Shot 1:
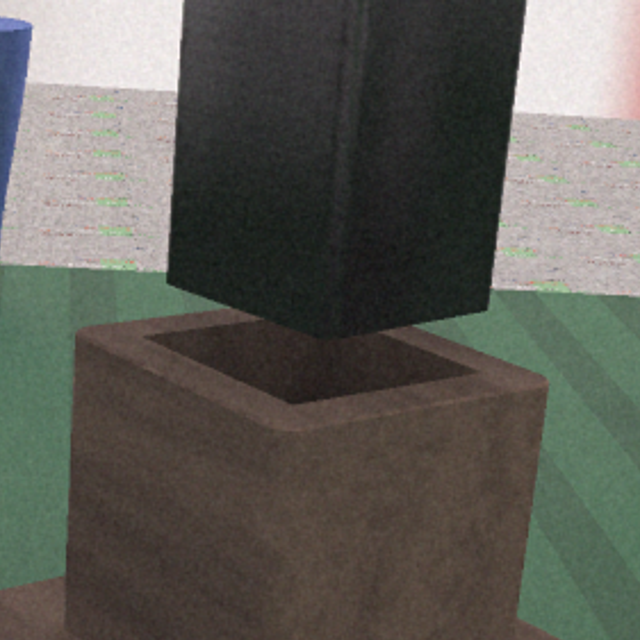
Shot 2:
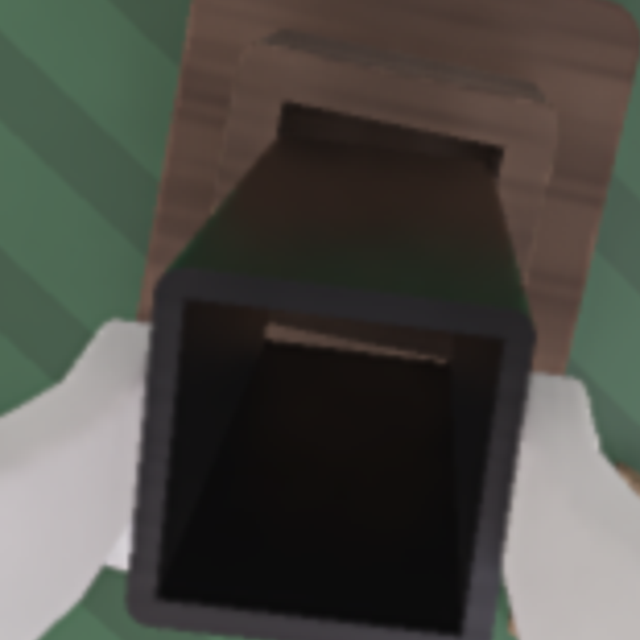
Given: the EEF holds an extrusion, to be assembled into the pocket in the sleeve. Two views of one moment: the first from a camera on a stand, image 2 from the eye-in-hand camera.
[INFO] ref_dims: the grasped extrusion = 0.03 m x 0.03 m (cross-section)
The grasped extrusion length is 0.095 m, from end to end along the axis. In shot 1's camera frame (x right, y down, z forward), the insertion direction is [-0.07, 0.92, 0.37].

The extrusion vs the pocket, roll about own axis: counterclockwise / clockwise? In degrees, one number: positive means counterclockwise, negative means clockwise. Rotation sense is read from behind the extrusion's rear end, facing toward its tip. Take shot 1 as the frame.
5
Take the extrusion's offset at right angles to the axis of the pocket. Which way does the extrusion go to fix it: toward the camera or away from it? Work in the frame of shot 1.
Toward the camera, 1.8 mm.
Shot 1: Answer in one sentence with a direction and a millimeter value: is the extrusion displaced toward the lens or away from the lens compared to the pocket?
It is displaced 1.8 mm away from the lens.
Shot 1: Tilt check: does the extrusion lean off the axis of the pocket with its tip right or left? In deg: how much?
0°
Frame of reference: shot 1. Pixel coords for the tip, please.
(327, 295)
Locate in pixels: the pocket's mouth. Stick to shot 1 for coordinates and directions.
(310, 354)
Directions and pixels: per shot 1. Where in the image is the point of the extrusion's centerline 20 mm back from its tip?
(341, 135)
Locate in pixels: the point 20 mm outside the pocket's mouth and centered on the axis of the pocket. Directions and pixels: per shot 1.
(324, 197)
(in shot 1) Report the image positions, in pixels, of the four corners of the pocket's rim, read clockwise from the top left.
(140, 336), (325, 311), (483, 372), (292, 405)
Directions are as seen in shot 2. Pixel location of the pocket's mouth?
(371, 233)
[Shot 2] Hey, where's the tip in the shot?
(369, 259)
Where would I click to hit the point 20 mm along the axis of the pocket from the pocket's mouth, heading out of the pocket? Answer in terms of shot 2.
(366, 259)
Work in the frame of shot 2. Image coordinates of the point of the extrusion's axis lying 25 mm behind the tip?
(362, 296)
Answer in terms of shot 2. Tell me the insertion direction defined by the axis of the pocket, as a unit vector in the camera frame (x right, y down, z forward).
[0.00, -0.23, 0.97]
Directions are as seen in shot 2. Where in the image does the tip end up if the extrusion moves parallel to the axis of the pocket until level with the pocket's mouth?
(371, 250)
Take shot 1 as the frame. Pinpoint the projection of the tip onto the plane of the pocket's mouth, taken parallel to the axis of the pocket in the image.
(321, 351)
